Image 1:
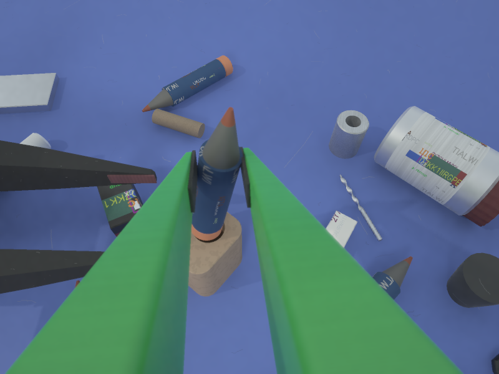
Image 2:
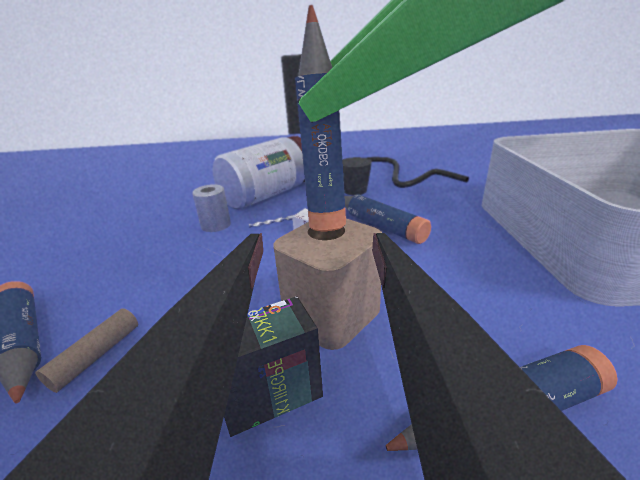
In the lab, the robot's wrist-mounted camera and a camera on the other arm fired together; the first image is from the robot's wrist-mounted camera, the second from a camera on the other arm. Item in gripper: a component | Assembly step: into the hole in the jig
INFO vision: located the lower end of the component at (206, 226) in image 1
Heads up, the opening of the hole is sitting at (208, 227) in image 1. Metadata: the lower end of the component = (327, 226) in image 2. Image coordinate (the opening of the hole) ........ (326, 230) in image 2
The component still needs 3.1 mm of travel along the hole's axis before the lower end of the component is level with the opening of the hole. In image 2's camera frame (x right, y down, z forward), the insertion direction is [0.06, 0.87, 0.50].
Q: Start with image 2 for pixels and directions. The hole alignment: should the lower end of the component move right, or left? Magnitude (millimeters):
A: Left, 1 mm
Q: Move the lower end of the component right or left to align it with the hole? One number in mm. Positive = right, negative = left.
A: -1
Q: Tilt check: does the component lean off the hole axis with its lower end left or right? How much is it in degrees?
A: Right, 1°
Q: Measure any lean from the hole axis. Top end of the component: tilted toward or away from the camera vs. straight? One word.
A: away
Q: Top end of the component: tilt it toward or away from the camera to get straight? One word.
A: toward
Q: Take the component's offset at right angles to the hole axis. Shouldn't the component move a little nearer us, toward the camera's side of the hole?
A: No
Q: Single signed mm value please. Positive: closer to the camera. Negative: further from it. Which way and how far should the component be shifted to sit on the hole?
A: -1
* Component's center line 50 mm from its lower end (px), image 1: (216, 174)
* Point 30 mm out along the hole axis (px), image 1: (203, 201)
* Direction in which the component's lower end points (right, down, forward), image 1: [-0.19, 0.54, 0.82]
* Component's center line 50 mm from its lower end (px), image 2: (319, 113)
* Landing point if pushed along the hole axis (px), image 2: (328, 232)
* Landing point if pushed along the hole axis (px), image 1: (206, 229)
